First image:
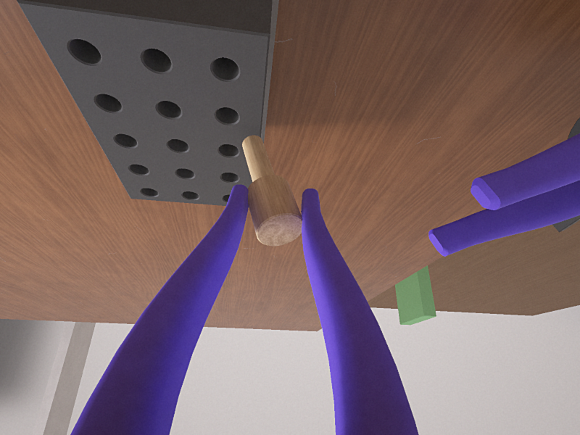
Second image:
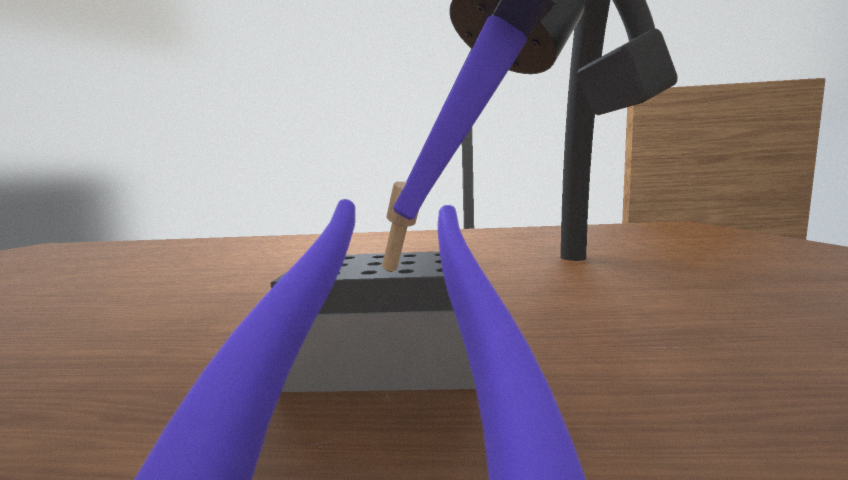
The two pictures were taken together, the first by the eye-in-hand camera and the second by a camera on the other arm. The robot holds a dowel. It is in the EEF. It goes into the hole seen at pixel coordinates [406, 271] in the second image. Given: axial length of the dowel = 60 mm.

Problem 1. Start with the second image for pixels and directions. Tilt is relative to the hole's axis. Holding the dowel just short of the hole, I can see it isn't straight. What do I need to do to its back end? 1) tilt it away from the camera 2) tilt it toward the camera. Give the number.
1
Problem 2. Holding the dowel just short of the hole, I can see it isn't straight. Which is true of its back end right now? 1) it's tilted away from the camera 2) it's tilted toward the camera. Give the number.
2
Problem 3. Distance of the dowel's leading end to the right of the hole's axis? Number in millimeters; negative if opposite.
-12
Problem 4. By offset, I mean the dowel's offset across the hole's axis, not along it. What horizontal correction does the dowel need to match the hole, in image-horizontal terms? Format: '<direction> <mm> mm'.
right 12 mm
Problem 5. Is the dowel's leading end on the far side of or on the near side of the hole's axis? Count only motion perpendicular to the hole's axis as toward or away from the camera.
near side
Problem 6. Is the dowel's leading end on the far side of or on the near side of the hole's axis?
near side
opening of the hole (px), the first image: (227, 116)
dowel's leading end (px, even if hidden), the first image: (252, 142)
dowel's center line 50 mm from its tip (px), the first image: (275, 213)
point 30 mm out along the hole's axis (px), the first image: (220, 168)
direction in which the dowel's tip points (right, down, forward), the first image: [-0.26, -0.73, 0.64]
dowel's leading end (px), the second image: (389, 269)
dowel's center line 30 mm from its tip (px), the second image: (398, 229)
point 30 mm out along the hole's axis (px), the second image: (404, 230)
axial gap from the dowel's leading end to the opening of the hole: 5 mm
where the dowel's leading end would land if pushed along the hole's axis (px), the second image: (389, 276)
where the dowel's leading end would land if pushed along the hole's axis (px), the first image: (252, 134)
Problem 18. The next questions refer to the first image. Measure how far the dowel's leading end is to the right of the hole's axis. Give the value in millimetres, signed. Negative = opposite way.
13
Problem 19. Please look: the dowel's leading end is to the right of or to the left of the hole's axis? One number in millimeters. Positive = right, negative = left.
13
